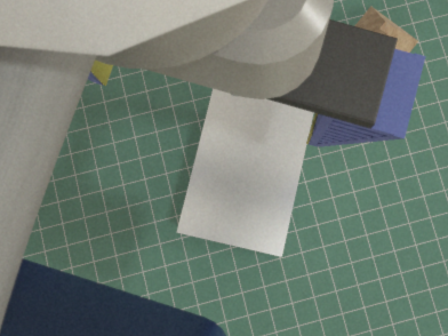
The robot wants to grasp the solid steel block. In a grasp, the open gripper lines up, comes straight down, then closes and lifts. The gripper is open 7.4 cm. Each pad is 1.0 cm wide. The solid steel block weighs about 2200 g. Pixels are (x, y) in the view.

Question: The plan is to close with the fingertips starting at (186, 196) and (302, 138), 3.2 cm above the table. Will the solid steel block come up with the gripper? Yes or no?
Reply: No
